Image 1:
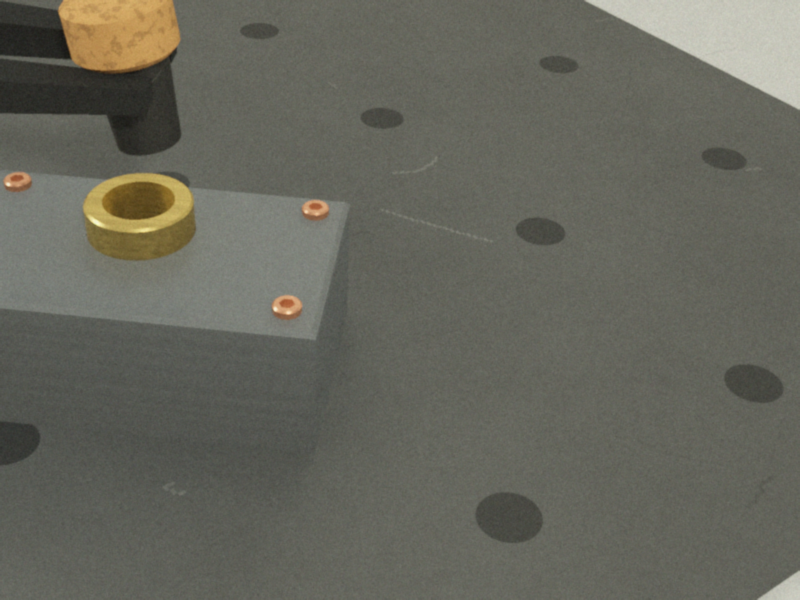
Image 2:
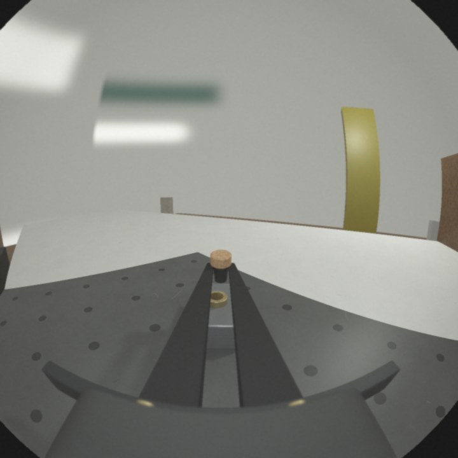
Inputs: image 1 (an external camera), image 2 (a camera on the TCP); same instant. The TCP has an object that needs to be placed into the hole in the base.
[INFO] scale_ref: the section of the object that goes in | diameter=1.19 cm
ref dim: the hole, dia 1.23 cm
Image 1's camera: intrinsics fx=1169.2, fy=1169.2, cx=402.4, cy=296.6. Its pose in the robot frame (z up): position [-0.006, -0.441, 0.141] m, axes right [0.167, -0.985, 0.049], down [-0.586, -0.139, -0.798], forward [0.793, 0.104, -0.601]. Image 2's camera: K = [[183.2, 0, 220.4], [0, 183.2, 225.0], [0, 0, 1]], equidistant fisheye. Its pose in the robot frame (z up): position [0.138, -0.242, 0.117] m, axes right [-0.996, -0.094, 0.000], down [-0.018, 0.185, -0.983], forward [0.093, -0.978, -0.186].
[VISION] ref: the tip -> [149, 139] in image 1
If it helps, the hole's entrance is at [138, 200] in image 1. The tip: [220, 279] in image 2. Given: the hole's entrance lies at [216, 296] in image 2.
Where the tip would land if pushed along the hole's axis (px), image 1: [156, 213]
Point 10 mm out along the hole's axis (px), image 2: [216, 286]
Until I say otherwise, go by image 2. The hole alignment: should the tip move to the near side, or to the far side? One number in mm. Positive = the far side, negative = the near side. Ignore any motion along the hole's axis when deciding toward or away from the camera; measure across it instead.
-3.8
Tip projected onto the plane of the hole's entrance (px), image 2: [220, 293]
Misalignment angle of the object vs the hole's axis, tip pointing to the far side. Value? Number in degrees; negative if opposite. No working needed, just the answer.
8
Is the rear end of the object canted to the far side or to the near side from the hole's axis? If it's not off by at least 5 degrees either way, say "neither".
Near side
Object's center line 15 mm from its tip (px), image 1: [127, 53]
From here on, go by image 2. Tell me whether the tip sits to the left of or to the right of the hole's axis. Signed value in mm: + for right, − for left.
3.6
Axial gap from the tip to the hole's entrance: 14.1 mm
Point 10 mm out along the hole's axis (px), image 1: [133, 148]
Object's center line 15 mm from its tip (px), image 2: [220, 264]
